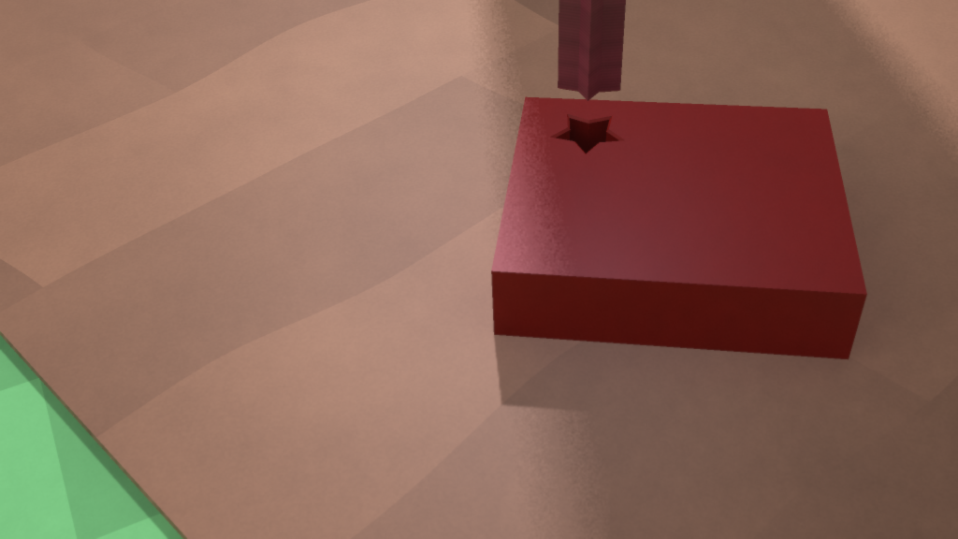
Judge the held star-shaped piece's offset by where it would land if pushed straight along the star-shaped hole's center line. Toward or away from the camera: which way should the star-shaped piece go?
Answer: Away from the camera
